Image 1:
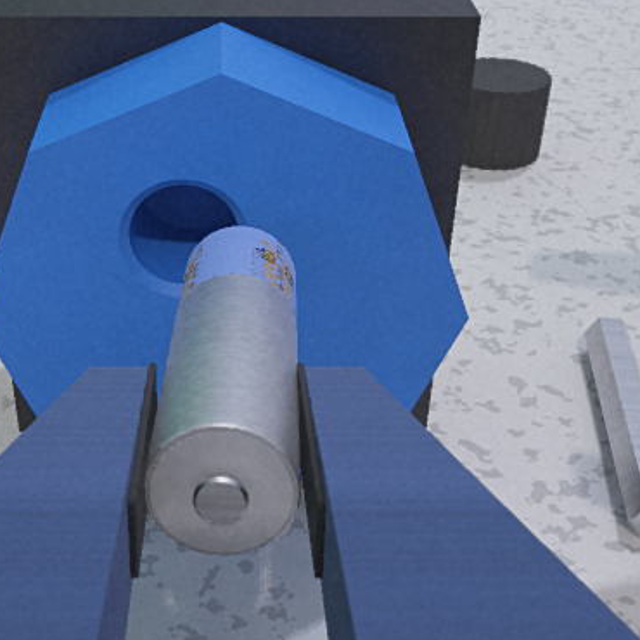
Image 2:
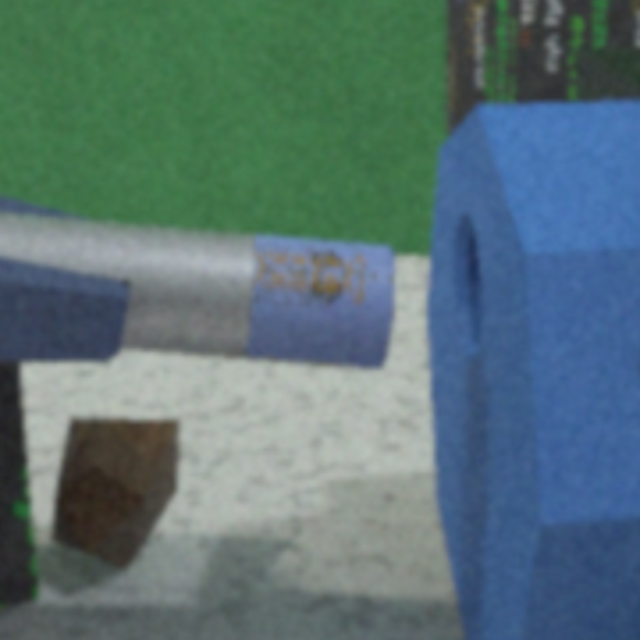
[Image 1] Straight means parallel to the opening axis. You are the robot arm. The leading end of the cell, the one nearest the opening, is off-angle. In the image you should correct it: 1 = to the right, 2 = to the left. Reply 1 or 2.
2

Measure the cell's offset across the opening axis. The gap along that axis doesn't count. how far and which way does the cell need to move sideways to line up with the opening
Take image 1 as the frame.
7.6 mm left

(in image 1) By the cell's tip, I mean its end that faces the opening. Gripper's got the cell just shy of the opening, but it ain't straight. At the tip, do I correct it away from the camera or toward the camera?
Toward

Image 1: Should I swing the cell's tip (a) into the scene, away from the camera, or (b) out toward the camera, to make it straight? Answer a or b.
b
